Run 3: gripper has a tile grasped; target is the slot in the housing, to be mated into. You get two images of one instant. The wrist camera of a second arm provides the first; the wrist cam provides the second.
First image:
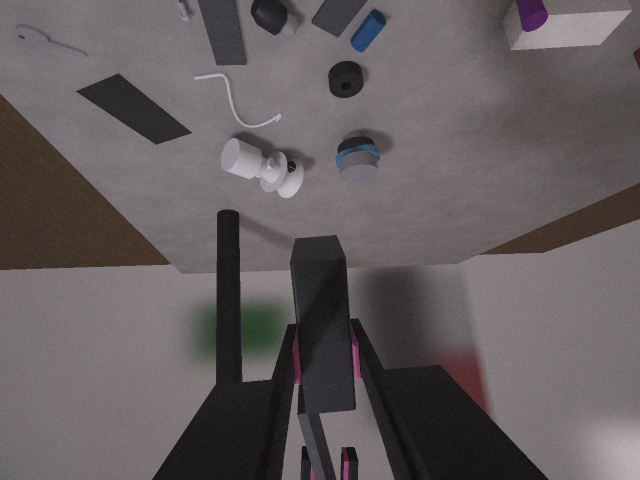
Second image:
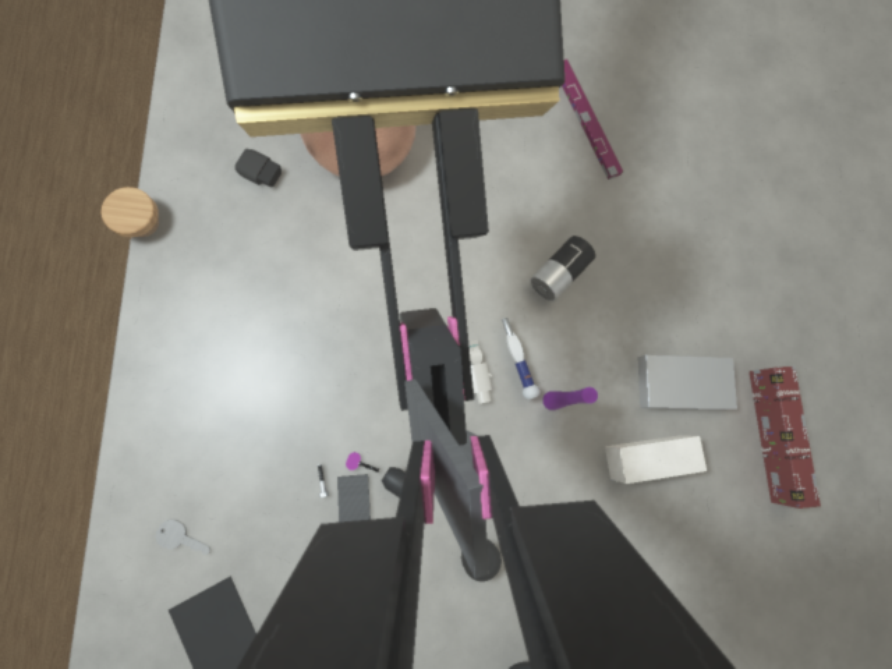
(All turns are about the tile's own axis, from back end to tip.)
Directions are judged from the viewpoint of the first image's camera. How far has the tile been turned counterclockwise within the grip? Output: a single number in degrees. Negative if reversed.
0
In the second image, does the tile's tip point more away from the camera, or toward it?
Away
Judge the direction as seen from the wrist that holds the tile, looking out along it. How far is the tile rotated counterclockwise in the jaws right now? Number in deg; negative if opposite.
0
